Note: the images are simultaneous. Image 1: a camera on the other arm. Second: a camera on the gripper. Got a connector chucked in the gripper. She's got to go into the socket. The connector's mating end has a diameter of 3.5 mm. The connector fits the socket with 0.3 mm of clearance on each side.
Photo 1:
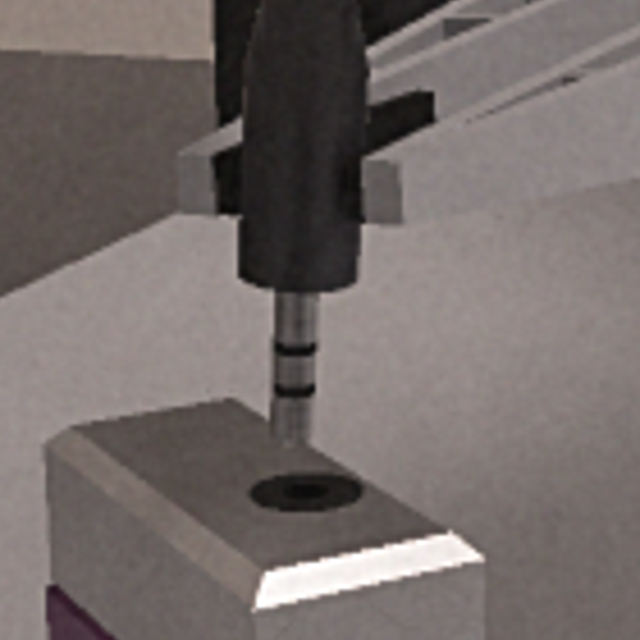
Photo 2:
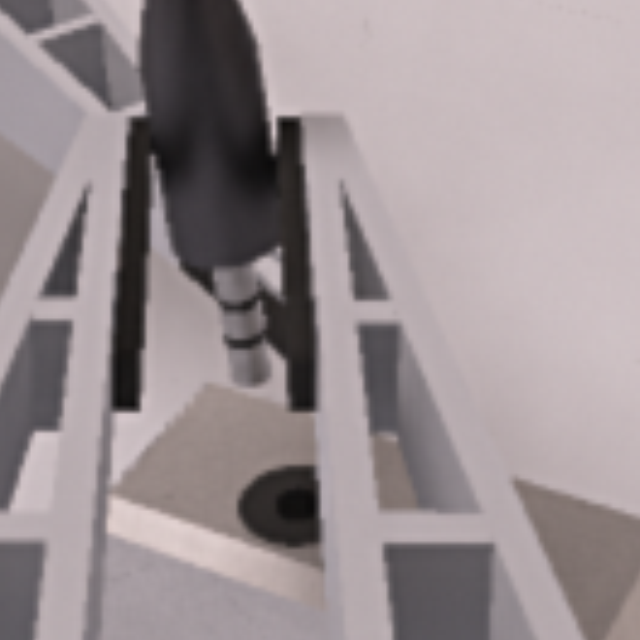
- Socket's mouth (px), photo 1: [306, 492]
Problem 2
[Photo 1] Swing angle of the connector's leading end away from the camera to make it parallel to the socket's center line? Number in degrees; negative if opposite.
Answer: -2.7
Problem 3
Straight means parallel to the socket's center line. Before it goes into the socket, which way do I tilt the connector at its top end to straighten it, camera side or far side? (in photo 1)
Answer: Far side
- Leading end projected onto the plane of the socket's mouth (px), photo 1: [293, 524]
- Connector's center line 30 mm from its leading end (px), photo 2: [199, 61]
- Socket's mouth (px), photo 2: [297, 505]
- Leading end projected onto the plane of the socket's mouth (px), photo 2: [257, 452]
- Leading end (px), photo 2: [252, 379]
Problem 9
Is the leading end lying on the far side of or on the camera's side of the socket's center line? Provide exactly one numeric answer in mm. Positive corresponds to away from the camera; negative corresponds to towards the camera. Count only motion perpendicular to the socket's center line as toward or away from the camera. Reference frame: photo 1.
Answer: -7.5
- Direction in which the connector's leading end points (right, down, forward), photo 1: [-0.05, 0.95, 0.30]
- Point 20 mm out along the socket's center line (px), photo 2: [284, 294]
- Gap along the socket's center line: 7.3 mm
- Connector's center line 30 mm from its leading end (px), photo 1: [306, 77]
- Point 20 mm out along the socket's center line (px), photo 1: [300, 264]
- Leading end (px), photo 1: [290, 439]
